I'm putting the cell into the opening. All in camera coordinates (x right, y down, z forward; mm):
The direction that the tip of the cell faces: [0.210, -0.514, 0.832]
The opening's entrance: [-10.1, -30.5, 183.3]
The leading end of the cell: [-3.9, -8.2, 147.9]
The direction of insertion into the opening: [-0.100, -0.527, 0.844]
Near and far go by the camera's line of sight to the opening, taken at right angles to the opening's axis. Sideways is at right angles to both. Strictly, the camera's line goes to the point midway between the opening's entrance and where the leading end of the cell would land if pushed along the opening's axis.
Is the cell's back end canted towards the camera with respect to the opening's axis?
yes

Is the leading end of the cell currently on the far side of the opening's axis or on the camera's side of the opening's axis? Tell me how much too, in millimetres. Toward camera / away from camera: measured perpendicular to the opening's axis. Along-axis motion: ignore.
0 mm

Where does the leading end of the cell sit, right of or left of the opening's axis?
right

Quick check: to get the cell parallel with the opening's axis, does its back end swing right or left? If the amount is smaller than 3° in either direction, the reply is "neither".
right
